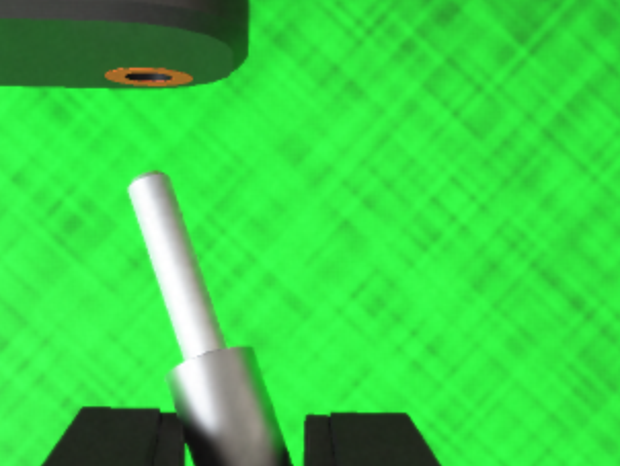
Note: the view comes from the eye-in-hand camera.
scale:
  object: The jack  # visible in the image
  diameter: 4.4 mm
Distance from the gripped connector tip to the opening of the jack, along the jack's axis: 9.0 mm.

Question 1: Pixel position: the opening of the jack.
(148, 76)
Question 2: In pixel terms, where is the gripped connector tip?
(146, 177)
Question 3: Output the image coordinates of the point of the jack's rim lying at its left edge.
(124, 75)
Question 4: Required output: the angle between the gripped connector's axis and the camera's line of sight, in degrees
71 degrees
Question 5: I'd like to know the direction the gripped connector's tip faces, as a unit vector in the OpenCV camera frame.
[-0.32, -0.94, 0.14]
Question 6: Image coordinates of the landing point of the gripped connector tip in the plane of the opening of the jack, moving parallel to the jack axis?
(148, 76)
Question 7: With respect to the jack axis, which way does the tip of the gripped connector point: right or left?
left
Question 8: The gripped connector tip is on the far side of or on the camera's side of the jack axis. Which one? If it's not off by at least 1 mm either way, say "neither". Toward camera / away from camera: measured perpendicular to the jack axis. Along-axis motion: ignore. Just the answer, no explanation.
neither
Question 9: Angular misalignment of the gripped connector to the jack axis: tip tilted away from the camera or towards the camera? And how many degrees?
away, 13 degrees
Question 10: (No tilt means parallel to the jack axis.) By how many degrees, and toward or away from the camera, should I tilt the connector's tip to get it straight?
13 degrees, toward the camera.
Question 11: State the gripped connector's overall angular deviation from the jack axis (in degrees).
22 degrees
